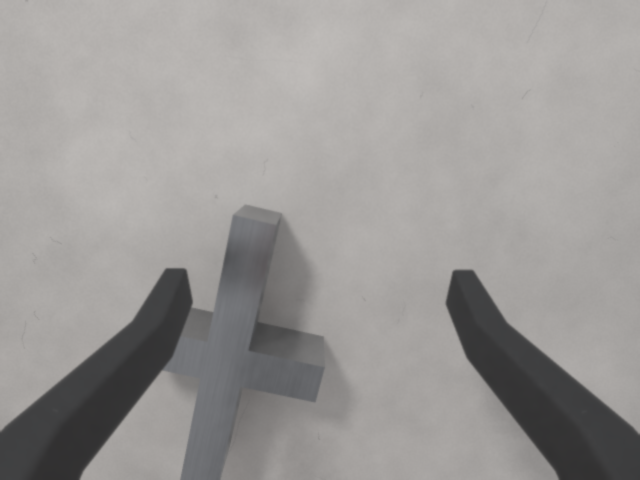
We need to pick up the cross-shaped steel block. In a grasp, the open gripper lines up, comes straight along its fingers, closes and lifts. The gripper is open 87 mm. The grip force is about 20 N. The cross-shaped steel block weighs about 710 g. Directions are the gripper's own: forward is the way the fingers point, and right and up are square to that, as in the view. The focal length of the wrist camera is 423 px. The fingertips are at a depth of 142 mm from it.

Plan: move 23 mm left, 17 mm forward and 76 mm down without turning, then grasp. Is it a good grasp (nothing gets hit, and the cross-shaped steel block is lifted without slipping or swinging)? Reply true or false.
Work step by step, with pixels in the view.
Open fingertips: [175, 390] and [361, 390]
Their height above the table: 9 mm
Way in: clear.
The fingers overlap it by 24 mm from their tips.
Width at the pads: 18 mm
Once gripped, the pads press on it head-on.
Weight: about 710 g
Center of mass: [230, 348]
The pads can hold that.
Answer: true

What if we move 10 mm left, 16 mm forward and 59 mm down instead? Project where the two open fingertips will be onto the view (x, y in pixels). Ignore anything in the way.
[196, 369] and [393, 369]

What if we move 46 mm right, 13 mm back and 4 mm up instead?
[328, 303] and [611, 304]

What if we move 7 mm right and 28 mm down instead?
[220, 345] and [453, 346]
